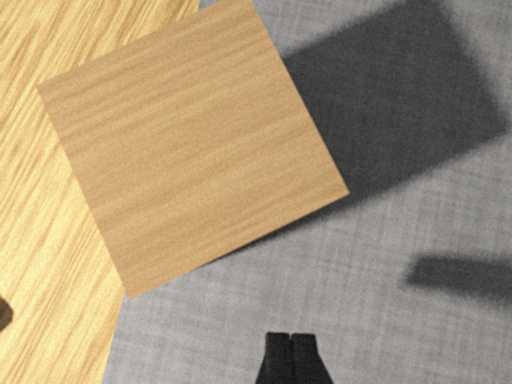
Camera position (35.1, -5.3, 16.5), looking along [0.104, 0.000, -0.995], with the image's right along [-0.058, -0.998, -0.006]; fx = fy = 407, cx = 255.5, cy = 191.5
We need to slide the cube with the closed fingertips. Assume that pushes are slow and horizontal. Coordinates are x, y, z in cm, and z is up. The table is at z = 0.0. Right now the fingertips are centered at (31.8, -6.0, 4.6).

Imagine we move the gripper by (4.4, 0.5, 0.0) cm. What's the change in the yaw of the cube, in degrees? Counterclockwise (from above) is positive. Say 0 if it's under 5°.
12
